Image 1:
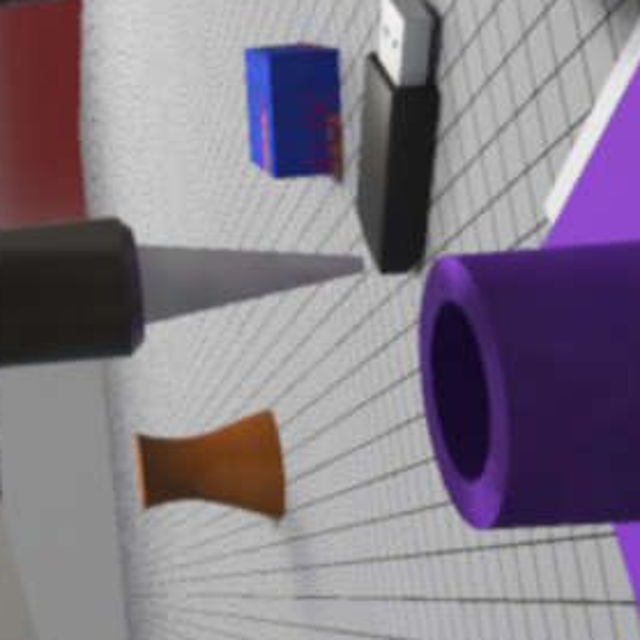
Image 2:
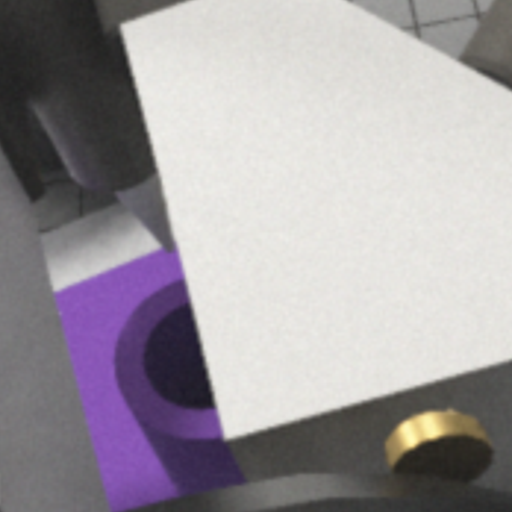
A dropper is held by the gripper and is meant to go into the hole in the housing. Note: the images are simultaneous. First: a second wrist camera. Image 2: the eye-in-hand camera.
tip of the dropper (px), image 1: (362, 264)
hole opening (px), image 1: (458, 391)
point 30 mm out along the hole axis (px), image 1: (7, 419)
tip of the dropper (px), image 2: (170, 247)
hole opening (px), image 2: (203, 353)
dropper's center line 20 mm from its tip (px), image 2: (105, 126)
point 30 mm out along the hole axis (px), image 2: (107, 164)
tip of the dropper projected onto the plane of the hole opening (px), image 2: (183, 273)
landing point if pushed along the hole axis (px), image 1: (429, 258)
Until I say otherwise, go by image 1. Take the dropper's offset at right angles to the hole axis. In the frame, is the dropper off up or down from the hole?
up
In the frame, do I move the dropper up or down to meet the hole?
down
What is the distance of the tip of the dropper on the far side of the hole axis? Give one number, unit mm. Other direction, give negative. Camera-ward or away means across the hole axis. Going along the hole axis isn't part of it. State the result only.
3
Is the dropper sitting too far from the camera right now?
Yes
